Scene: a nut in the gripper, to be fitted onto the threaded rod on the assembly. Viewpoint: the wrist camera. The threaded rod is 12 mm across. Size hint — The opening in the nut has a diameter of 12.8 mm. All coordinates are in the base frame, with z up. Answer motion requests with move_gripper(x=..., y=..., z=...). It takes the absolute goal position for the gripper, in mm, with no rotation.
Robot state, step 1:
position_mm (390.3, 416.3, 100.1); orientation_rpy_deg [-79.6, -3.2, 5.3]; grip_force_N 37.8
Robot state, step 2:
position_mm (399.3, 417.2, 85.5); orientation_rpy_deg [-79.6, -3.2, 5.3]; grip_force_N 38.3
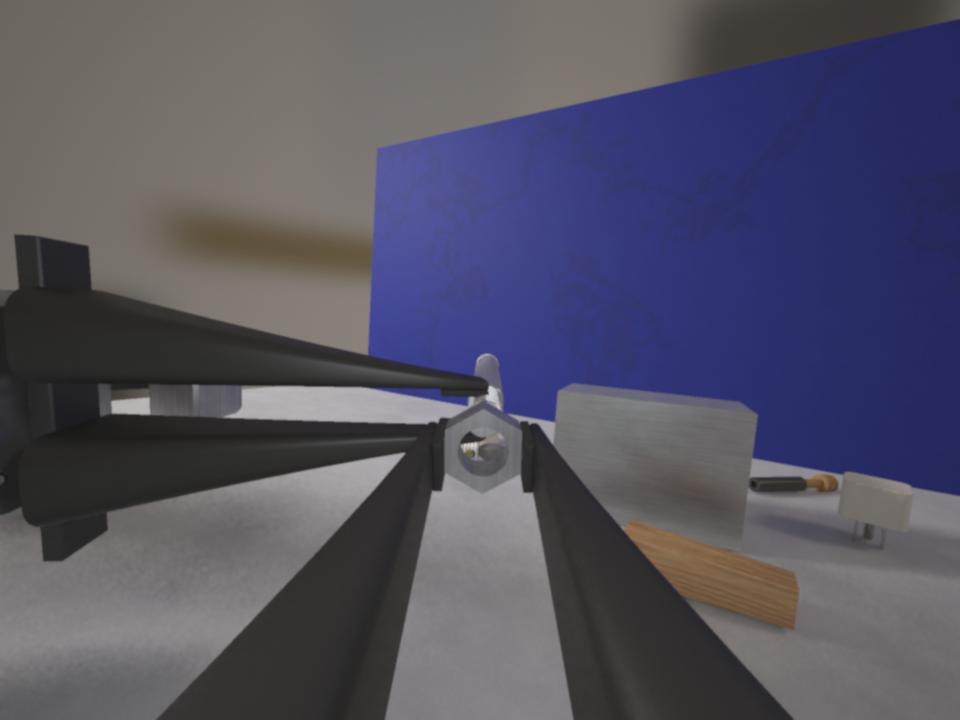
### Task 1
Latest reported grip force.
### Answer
38.3 N

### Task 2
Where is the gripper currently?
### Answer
(399.3, 417.2, 85.5)

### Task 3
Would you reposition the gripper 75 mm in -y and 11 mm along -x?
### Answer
move_gripper(x=388.3, y=342.2, z=85.5)
